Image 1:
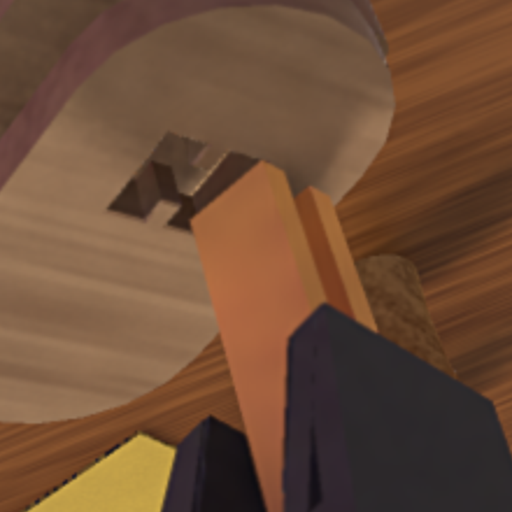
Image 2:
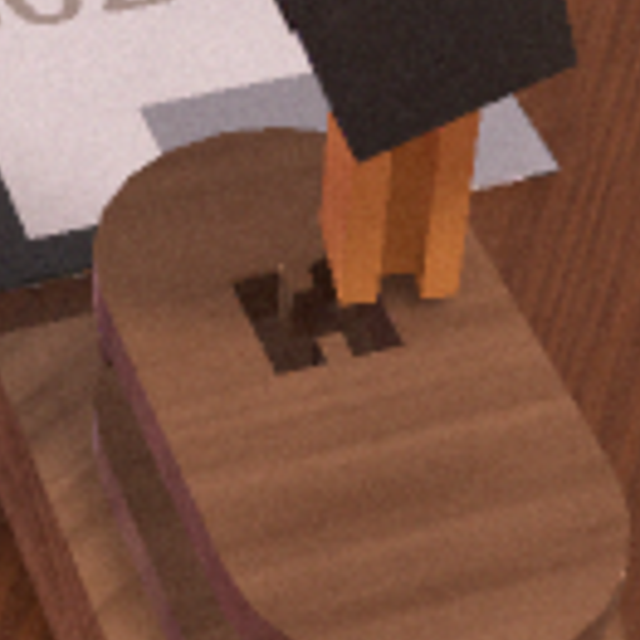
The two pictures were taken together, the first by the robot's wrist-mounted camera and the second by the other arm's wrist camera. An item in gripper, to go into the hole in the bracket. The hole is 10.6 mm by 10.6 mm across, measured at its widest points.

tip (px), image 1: [259, 206]
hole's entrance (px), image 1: [186, 187]
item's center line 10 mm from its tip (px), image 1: [286, 291]
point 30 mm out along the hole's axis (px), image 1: [264, 474]
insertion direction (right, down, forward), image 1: [-0.27, -0.69, 0.68]
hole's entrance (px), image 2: [317, 311]
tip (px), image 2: [387, 261]
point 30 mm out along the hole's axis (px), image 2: [341, 10]
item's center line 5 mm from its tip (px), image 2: [392, 215]
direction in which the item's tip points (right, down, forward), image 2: [-0.01, 0.69, 0.73]
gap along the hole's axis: 1.9 mm
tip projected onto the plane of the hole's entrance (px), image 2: [385, 278]
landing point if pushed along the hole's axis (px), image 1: [255, 190]

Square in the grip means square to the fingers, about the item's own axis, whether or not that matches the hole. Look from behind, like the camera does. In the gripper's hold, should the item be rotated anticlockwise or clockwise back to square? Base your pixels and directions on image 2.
It should be rotated anticlockwise by 8.6 degrees.

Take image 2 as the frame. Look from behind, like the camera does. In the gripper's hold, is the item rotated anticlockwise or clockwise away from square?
It's rotated clockwise by 8.6 degrees.

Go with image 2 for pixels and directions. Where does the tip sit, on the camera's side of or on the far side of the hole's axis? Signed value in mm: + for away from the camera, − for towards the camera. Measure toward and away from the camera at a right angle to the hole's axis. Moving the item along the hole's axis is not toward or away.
+4.4

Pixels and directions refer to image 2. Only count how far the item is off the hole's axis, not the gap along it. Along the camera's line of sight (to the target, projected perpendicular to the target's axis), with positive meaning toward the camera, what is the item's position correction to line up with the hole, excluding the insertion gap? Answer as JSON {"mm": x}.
{"mm": 4.4}

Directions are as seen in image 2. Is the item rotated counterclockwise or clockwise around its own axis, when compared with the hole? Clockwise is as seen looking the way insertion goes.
clockwise

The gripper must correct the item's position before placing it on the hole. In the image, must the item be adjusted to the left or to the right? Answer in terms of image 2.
To the left

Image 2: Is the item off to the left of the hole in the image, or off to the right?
It's off to the right.

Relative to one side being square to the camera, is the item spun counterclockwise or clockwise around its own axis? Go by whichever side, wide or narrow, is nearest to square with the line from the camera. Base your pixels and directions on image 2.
counterclockwise

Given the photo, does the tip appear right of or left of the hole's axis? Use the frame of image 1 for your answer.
right

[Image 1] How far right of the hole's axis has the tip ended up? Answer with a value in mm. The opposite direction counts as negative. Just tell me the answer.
+5.9
